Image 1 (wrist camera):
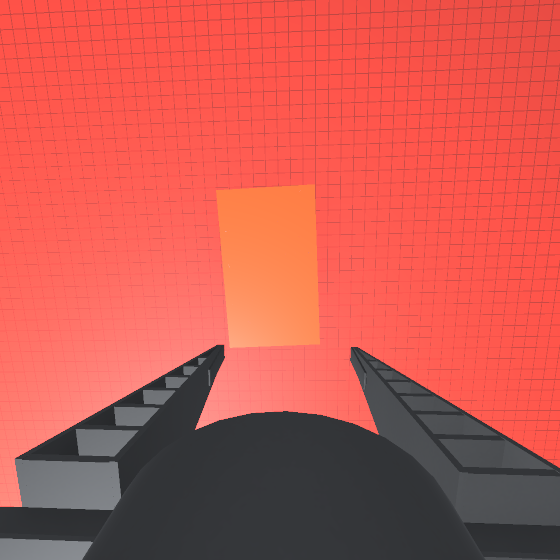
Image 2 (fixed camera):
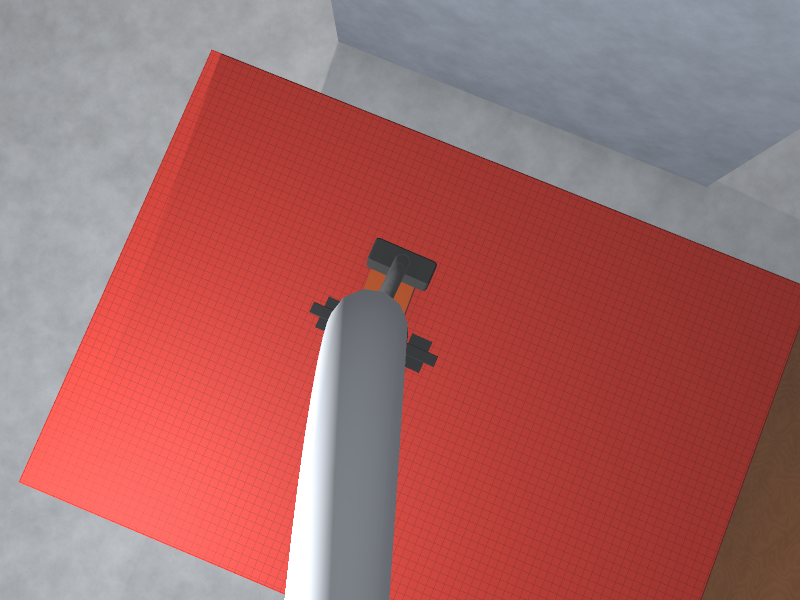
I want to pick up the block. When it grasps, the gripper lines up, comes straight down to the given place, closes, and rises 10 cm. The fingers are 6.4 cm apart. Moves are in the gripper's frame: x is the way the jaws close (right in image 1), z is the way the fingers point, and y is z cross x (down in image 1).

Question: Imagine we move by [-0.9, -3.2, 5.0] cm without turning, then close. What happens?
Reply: It's held firmly, and lifts cleanly.

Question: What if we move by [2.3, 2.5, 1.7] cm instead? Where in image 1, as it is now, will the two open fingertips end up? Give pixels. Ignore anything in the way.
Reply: [271, 381] and [382, 383]

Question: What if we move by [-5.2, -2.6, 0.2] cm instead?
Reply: [123, 298] and [249, 300]
